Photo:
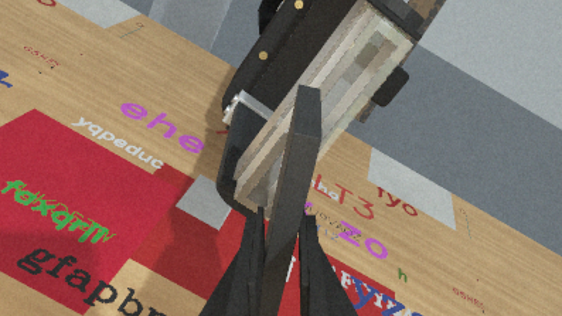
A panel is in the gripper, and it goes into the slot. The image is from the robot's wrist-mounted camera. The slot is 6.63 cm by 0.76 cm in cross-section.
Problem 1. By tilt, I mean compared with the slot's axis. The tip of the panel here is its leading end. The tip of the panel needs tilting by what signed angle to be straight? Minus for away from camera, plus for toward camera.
-3.0°
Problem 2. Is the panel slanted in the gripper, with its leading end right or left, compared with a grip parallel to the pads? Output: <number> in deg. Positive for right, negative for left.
2.5
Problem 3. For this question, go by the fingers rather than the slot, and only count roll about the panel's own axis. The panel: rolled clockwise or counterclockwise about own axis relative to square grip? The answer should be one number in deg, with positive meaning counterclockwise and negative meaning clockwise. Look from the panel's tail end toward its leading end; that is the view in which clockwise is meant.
-11.7
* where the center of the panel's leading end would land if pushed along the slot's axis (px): [287, 176]
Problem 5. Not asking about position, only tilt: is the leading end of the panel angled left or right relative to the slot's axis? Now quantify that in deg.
right, 2.1 degrees
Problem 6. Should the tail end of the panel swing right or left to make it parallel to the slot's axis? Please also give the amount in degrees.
right, 2.1 degrees
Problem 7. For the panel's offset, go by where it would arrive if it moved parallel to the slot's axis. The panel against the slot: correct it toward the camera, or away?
toward the camera
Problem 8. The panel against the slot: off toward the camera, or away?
away
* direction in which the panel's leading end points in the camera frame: [0.05, -0.46, 0.89]
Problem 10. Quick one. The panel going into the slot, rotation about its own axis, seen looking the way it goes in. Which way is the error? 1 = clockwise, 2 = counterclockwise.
2
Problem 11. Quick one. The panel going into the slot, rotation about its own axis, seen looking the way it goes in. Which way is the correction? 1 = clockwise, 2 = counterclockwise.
1
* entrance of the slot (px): [317, 127]
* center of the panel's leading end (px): [287, 184]
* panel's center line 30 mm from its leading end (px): [281, 237]
